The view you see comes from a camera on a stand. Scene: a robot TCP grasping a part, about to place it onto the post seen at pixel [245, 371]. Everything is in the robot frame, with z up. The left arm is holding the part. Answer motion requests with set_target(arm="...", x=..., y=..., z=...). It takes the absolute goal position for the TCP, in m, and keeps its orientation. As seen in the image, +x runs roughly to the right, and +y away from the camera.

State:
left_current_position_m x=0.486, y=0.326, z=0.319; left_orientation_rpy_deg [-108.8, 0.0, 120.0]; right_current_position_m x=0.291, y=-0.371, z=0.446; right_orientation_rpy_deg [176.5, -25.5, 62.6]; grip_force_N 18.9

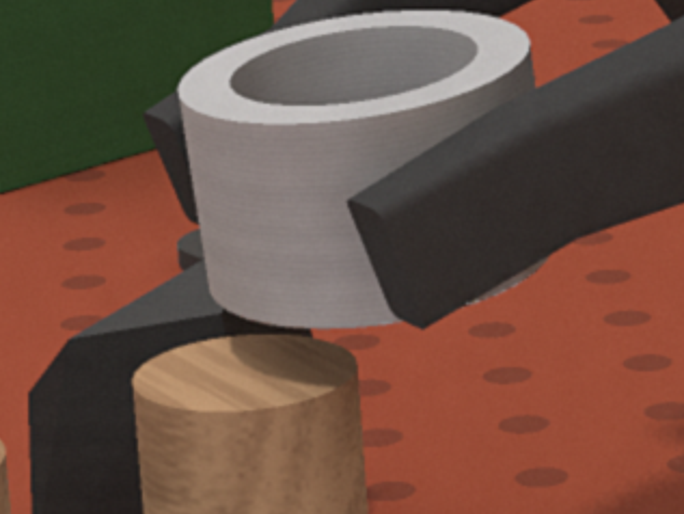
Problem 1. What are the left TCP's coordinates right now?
x=0.486, y=0.326, z=0.319
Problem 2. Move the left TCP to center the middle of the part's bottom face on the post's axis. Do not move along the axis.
set_target(arm="left", x=0.472, y=0.318, z=0.319)
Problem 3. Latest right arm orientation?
[176.5, -25.5, 62.6]
